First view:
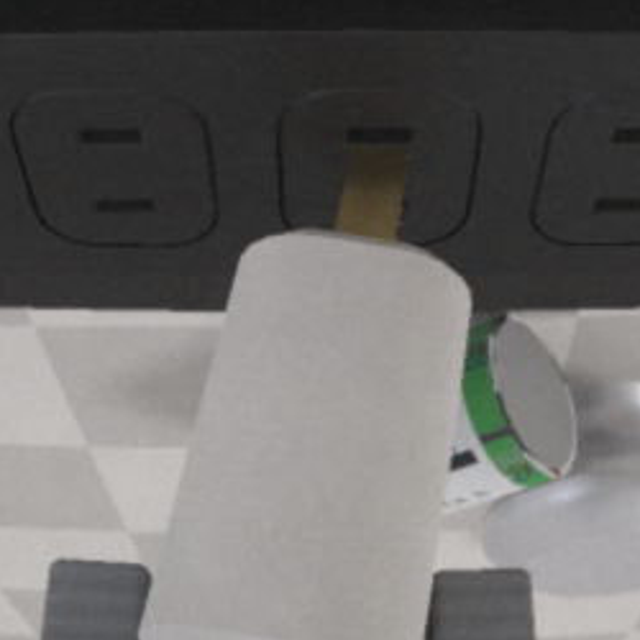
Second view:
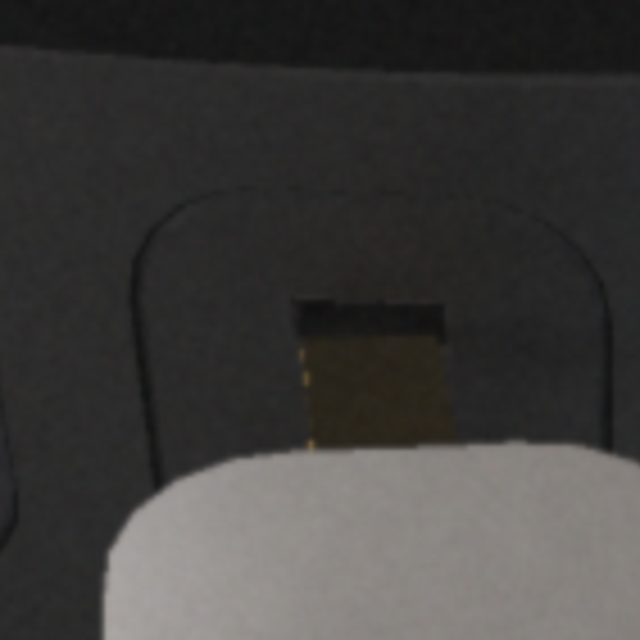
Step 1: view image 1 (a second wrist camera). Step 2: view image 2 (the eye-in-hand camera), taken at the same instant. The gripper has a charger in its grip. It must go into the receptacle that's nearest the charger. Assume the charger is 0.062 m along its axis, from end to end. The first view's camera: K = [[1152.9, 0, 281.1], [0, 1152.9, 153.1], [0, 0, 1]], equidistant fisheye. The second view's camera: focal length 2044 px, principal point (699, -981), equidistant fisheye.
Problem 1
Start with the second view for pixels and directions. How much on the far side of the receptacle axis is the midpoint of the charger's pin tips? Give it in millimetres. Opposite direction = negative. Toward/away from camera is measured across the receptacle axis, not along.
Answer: 0.0

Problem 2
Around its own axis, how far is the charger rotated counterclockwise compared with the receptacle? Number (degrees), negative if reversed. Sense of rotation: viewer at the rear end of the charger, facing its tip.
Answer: -2

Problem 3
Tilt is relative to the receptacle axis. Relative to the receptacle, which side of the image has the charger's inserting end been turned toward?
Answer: Left

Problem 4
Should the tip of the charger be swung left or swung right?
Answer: It should be swung right.
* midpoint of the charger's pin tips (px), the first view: (378, 184)
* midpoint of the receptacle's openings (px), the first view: (377, 174)
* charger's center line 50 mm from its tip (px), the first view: (294, 597)
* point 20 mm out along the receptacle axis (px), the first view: (382, 319)
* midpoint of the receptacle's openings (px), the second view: (375, 425)
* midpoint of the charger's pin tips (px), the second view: (372, 443)
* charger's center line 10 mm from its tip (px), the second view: (391, 572)
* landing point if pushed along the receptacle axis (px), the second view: (374, 425)
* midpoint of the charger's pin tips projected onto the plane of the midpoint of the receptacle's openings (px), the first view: (377, 174)
